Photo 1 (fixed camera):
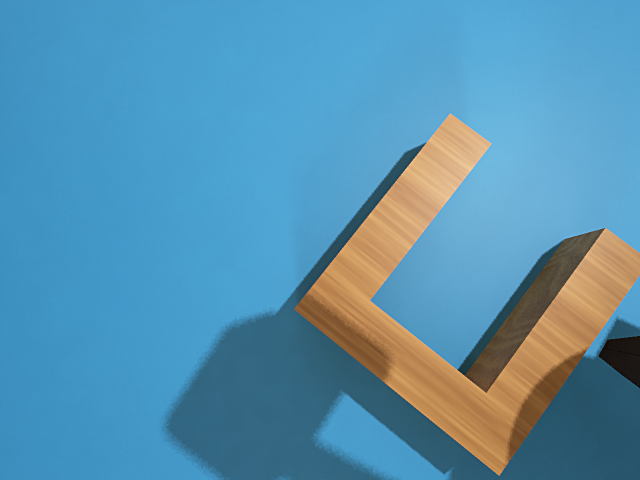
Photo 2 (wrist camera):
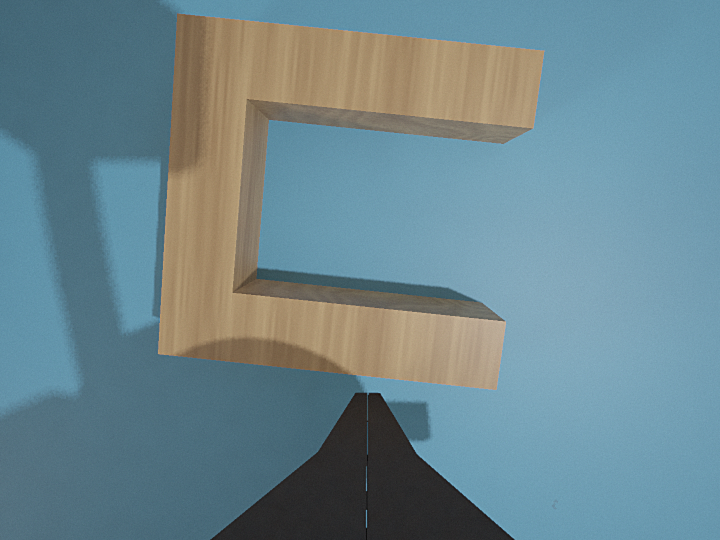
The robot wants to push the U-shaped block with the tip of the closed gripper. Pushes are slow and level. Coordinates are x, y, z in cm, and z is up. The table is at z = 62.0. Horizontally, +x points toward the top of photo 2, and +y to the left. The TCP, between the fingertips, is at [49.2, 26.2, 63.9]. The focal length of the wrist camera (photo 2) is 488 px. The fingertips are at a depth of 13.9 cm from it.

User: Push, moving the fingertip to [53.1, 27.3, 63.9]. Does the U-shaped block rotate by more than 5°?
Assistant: No.
